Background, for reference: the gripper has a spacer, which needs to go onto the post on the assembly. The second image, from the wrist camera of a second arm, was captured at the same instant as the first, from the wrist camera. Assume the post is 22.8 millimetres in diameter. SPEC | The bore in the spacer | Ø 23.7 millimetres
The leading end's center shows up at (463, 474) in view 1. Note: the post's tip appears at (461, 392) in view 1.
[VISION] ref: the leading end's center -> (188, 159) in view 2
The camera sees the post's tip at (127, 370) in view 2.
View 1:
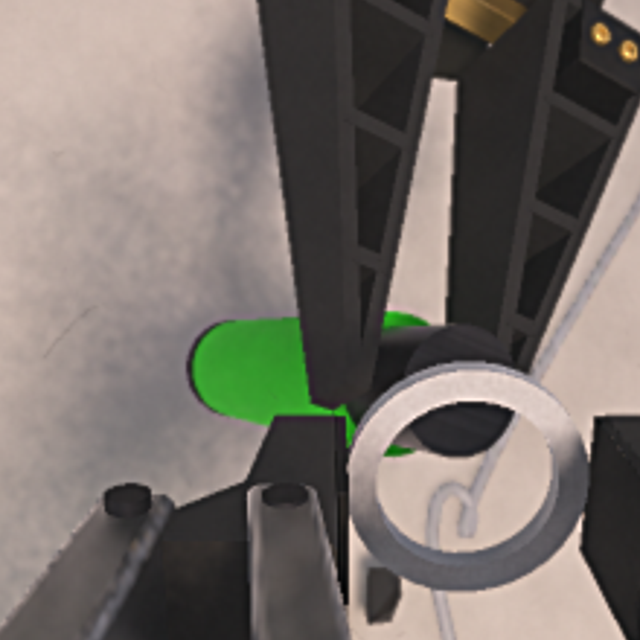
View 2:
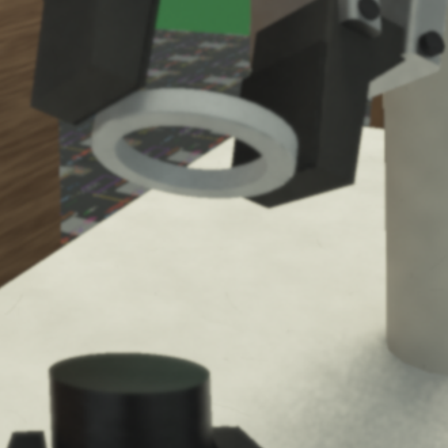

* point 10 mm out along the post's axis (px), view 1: (494, 395)
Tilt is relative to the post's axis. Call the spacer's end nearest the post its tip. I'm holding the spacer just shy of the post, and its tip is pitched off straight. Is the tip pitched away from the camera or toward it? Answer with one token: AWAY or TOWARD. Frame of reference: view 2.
TOWARD
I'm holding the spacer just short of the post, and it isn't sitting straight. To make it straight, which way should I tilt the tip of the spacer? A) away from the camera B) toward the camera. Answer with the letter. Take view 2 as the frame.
A
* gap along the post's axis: 29.9 mm
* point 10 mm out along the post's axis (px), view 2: (124, 301)
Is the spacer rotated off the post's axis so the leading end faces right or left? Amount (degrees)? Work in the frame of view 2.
left, 10°
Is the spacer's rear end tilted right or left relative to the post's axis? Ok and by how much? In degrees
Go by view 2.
right, 10°
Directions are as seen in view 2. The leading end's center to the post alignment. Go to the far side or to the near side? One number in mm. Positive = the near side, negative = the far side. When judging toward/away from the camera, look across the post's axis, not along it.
+16.9
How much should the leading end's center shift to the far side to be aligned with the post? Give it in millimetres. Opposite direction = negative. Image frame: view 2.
-16.9
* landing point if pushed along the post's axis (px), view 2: (196, 345)
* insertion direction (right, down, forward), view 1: [-0.39, -0.10, 0.92]
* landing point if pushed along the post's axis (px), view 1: (367, 449)
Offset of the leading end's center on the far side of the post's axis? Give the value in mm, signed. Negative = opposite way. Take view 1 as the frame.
-15.6
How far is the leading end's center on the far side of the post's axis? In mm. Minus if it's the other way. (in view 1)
-15.6
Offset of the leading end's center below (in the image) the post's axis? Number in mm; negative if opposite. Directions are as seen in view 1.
+12.1
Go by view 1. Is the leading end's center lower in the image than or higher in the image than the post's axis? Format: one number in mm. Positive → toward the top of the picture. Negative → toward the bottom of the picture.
-12.1
